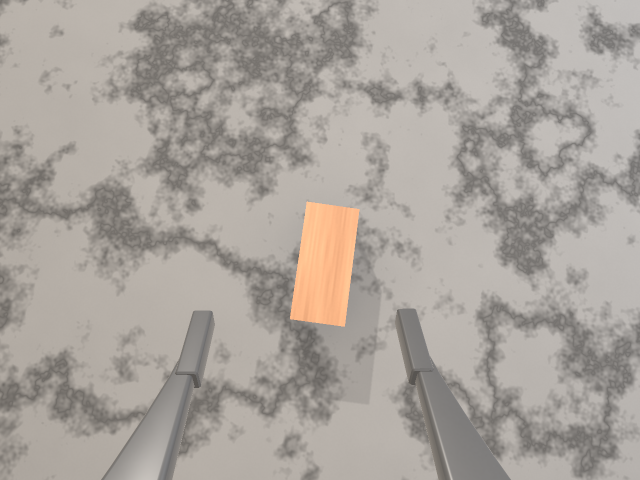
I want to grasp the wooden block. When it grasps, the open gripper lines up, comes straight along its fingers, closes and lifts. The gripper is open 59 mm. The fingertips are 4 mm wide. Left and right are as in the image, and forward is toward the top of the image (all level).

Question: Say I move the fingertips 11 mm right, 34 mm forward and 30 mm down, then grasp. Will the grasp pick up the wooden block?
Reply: No.

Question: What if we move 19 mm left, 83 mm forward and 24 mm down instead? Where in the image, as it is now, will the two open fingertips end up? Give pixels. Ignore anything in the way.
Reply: [186, 107] and [330, 108]

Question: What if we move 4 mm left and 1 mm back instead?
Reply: [201, 320] and [383, 318]

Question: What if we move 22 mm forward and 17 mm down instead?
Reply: [226, 254] and [384, 253]
